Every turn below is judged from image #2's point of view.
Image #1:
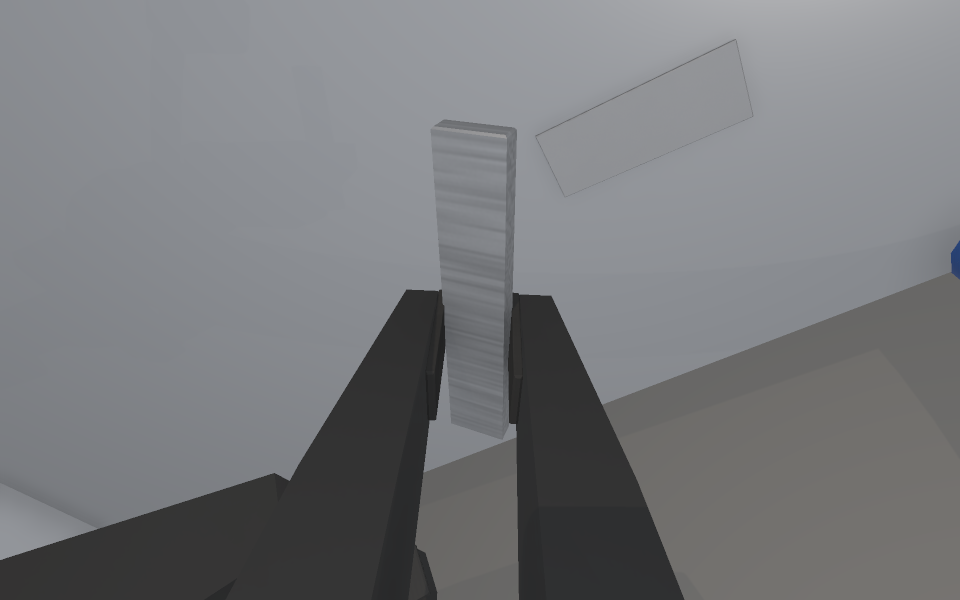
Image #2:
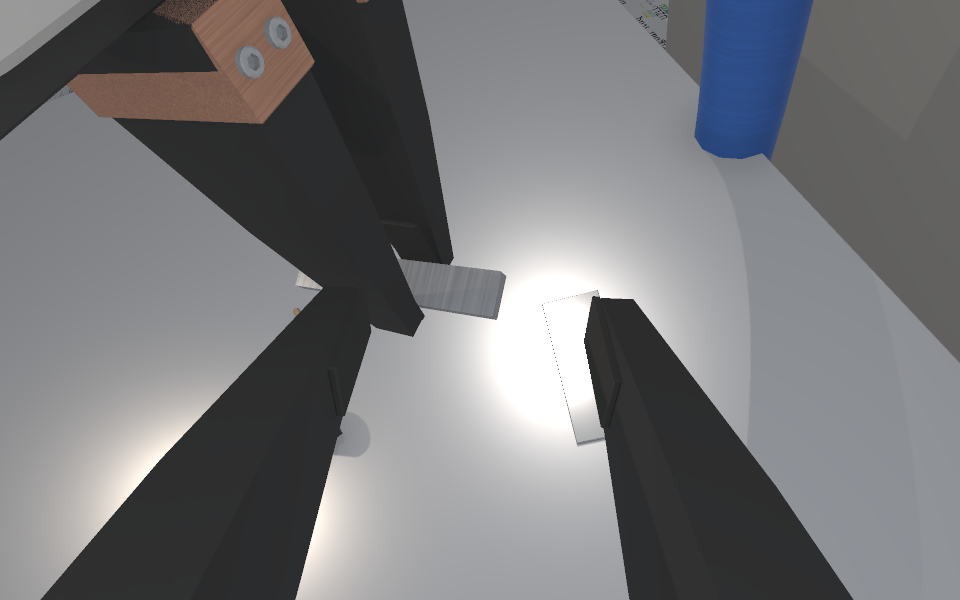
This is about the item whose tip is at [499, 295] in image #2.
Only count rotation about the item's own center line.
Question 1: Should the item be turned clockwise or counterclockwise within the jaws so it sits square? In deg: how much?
21 degrees clockwise
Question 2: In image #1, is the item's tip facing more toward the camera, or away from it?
Away
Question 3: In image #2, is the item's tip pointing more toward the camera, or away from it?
Toward
